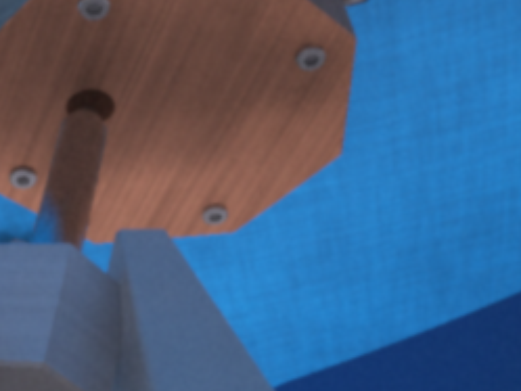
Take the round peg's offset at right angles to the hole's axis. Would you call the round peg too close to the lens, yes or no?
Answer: Yes
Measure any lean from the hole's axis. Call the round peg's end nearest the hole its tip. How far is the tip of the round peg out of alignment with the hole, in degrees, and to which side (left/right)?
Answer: 10 degrees, right
